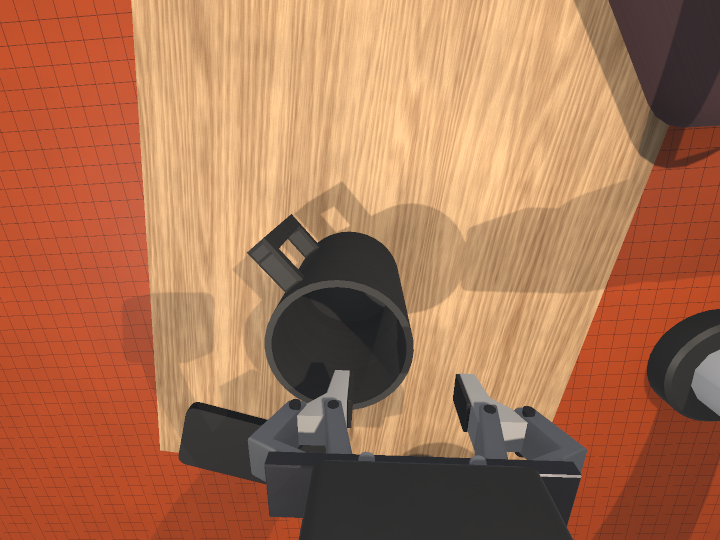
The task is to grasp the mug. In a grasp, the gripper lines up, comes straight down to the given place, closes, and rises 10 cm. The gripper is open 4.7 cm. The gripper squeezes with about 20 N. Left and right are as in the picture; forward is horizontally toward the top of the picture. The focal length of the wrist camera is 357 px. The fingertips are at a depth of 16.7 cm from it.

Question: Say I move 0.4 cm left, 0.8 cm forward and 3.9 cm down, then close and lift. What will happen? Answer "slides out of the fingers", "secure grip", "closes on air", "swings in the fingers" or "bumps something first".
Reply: secure grip
